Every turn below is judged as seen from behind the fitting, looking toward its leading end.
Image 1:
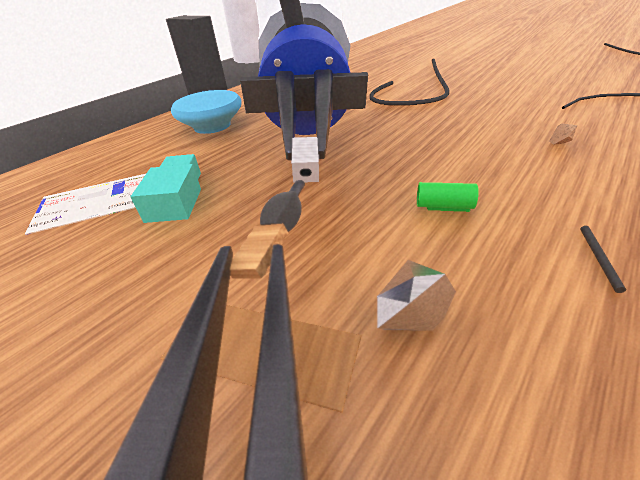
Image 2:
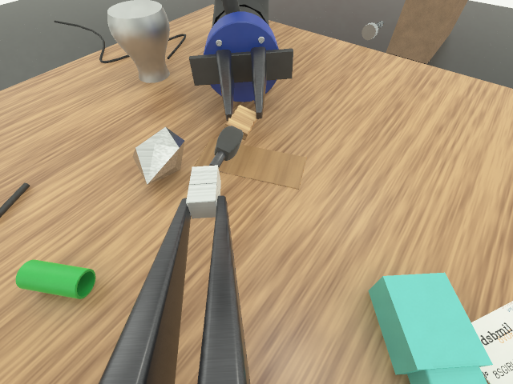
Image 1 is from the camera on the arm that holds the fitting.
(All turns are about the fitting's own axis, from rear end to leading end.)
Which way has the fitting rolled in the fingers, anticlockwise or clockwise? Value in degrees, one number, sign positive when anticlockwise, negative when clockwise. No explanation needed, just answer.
20.7
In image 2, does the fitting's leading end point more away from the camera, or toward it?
toward
